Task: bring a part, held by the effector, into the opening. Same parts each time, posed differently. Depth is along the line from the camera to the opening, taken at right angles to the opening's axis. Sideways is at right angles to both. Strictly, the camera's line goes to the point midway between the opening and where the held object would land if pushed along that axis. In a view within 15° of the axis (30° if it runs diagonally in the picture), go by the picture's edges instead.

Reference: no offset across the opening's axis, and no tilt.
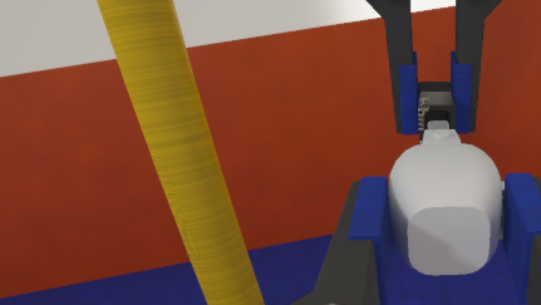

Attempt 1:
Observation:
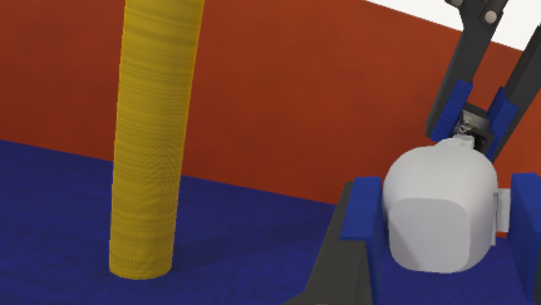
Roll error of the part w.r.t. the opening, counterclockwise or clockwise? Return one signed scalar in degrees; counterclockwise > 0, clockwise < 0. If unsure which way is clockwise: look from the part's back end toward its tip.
25

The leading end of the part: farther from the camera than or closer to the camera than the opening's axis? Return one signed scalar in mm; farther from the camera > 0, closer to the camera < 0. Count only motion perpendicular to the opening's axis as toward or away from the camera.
-5.4

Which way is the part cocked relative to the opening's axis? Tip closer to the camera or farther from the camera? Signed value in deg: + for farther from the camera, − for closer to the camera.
7

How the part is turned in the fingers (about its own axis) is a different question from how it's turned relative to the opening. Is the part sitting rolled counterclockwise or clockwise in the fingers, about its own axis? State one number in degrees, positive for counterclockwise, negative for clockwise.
-1

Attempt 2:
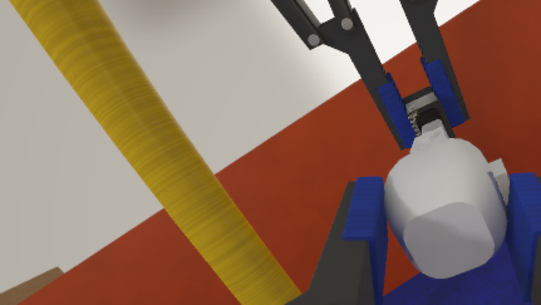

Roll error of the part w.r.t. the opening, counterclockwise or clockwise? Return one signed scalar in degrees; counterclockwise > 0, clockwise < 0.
1

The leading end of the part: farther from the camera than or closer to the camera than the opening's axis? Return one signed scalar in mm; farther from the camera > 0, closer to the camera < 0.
-0.3

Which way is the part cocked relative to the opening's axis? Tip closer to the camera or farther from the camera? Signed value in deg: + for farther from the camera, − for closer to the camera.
-4

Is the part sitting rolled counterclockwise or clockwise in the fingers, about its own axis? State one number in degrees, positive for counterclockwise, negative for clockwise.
23

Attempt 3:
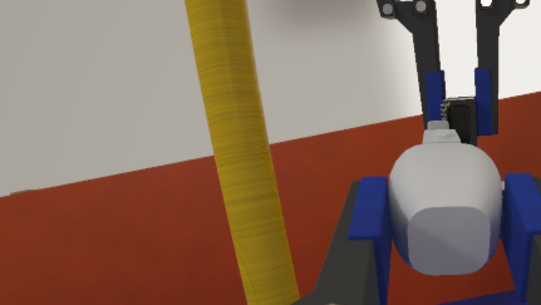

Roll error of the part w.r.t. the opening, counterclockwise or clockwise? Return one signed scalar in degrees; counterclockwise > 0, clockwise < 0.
-4

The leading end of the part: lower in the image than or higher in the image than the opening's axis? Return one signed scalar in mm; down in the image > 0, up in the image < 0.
2.7

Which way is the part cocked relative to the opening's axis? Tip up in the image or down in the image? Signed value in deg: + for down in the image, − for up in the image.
-14

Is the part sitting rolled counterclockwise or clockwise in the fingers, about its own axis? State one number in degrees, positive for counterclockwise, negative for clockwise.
0

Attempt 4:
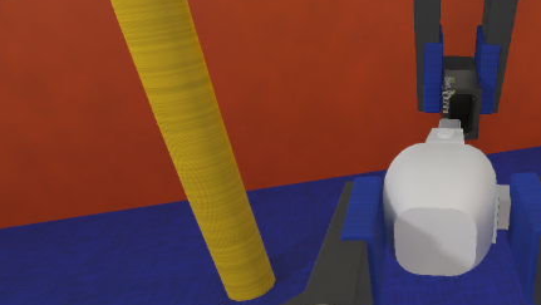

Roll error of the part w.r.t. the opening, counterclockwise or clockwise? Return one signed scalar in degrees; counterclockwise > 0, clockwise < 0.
2

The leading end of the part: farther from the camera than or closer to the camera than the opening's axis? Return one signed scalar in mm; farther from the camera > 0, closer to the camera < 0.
4.3

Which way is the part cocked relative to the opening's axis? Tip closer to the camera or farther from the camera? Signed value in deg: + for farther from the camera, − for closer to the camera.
8

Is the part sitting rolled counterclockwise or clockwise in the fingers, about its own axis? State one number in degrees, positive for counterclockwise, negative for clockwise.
0

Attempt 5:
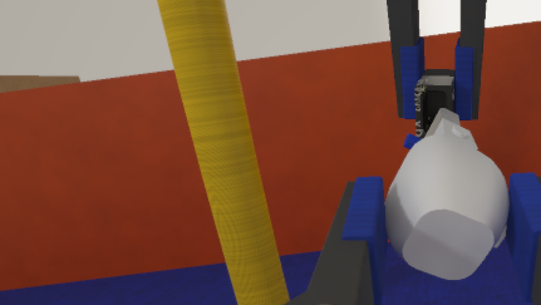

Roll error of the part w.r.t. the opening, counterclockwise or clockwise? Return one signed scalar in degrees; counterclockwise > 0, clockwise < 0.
-28

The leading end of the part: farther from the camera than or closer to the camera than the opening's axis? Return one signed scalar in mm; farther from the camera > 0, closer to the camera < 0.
1.7

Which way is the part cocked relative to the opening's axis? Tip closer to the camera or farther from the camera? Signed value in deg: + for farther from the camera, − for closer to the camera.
-6

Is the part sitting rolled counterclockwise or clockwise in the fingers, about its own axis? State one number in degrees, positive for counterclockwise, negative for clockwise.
-27

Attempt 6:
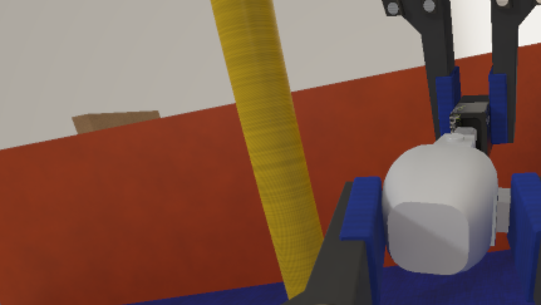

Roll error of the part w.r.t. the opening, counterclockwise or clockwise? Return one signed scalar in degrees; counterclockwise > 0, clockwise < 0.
-4

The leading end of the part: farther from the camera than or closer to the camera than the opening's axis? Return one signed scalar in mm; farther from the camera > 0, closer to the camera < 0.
-0.1

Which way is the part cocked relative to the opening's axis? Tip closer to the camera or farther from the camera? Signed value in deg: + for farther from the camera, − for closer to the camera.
-2

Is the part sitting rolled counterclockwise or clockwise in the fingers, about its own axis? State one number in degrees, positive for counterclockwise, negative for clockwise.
0

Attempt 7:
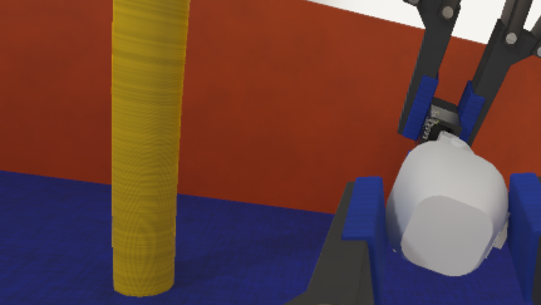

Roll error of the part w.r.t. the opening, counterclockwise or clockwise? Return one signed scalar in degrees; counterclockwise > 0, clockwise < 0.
-3

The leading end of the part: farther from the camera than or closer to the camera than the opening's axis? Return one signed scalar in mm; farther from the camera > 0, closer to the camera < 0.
-4.9

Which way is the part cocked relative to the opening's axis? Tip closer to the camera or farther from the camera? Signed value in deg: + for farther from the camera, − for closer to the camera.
3

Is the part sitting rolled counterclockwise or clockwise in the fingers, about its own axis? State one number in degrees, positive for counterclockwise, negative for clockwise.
-24
